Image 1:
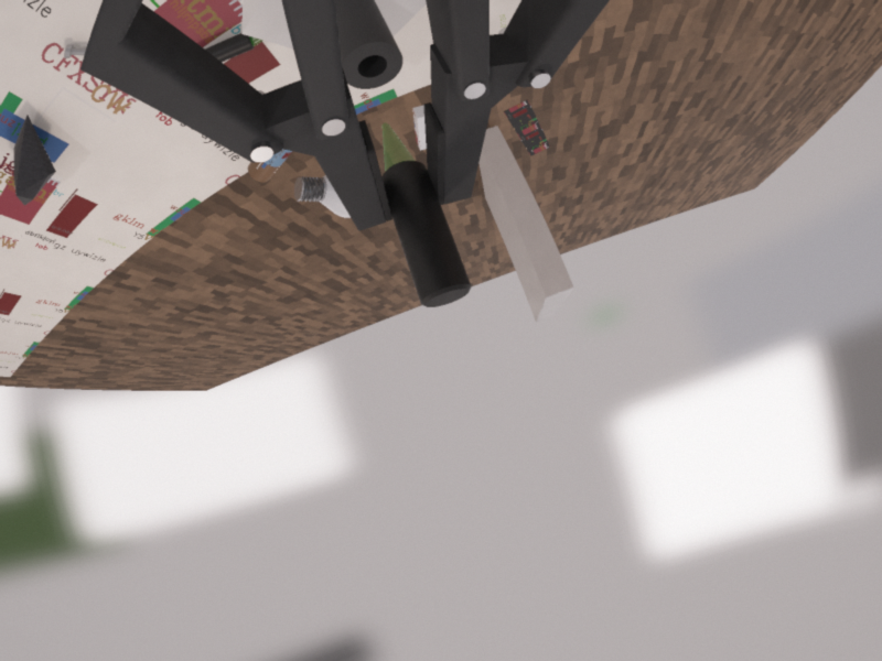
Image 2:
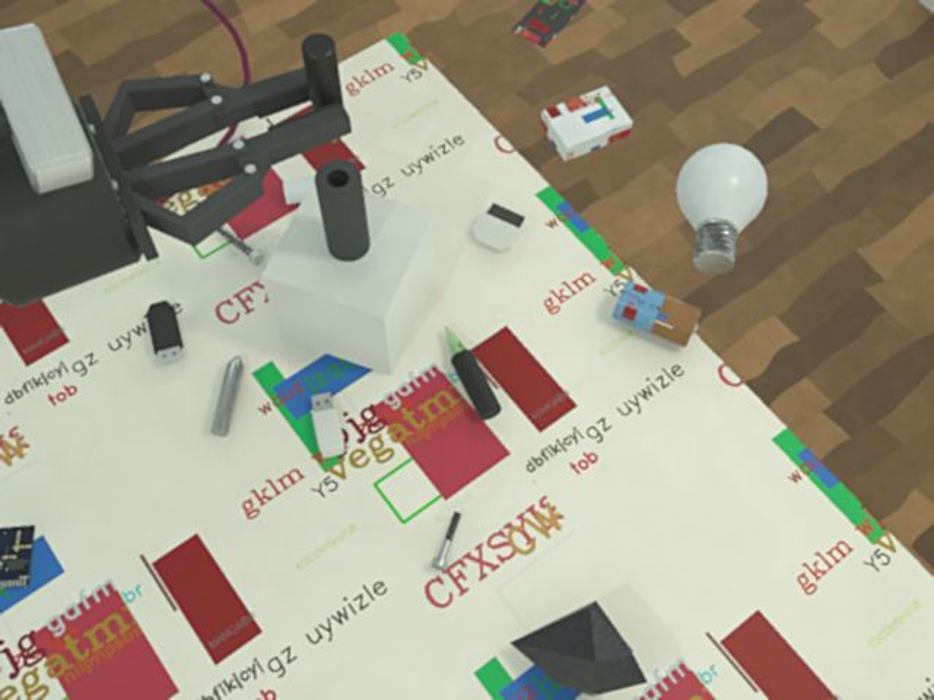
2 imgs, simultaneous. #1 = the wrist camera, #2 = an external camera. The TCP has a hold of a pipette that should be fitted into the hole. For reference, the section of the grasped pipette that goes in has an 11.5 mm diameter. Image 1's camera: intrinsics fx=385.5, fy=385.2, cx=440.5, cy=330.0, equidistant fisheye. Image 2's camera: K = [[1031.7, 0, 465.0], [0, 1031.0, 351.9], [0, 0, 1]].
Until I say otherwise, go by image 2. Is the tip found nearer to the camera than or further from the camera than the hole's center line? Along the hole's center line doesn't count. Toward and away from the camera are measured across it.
nearer
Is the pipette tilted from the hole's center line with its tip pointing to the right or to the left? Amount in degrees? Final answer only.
0 degrees
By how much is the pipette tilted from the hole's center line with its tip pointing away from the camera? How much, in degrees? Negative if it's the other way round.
0
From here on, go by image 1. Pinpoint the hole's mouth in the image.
(372, 66)
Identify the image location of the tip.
(385, 125)
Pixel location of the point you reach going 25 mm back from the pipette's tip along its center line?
(405, 179)
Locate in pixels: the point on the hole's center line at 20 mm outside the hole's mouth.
(384, 96)
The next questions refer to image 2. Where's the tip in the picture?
(333, 141)
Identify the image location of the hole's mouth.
(338, 178)
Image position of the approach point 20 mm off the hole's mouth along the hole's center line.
(334, 154)
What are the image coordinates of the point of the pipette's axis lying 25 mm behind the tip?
(328, 107)
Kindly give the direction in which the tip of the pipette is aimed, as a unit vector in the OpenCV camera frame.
[-0.01, 0.46, 0.89]
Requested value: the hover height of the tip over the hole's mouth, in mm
34.3 mm
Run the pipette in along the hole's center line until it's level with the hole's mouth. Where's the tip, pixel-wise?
(340, 183)
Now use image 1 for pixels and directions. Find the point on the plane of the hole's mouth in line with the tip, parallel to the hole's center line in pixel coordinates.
(364, 68)
